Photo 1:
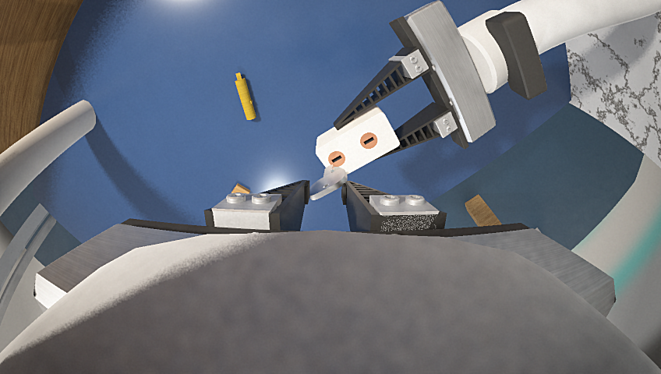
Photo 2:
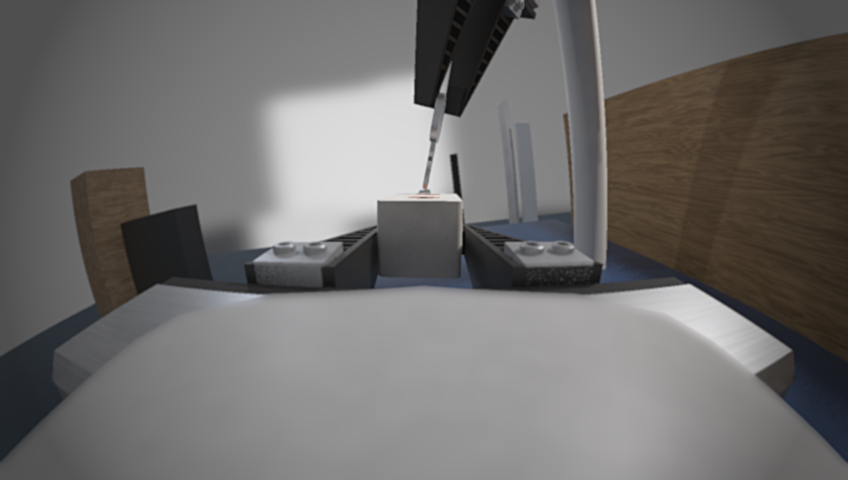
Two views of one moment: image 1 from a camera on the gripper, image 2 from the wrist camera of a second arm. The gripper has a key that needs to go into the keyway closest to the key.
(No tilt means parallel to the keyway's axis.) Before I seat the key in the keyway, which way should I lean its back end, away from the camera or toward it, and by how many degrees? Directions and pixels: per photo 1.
Away from the camera, by 11 degrees.
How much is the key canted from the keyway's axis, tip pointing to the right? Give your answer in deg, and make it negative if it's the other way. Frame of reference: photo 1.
2
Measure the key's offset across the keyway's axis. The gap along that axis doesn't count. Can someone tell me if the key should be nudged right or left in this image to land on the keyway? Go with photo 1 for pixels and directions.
It should be nudged right.
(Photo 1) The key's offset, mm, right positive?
-5.5 mm
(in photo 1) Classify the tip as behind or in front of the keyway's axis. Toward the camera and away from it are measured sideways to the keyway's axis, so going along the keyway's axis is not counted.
behind
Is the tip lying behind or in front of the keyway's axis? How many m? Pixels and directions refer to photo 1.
0.0051 m behind
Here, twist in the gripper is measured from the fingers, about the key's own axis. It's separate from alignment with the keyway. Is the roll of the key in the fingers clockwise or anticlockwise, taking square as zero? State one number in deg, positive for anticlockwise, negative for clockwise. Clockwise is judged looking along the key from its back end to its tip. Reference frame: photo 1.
31
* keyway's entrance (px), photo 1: [336, 159]
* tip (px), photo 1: [330, 166]
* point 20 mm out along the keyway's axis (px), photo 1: [337, 171]
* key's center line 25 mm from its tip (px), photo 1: [328, 176]
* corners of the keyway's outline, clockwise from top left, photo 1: [331, 160], [340, 155], [342, 157], [333, 162]
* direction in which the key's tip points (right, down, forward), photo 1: [0.04, -0.34, 0.94]
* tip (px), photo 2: [424, 189]
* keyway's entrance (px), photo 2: [427, 194]
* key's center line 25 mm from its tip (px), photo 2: [433, 143]
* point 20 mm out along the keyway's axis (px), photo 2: [427, 155]
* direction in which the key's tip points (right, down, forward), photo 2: [-0.19, 0.95, 0.24]
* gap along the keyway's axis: 0.0026 m
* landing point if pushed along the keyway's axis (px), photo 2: [424, 193]
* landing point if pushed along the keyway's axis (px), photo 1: [330, 165]
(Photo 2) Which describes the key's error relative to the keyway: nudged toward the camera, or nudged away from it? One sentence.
It's nudged away from the camera.
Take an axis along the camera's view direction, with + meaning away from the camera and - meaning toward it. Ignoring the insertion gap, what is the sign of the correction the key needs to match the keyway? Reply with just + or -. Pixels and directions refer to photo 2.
-
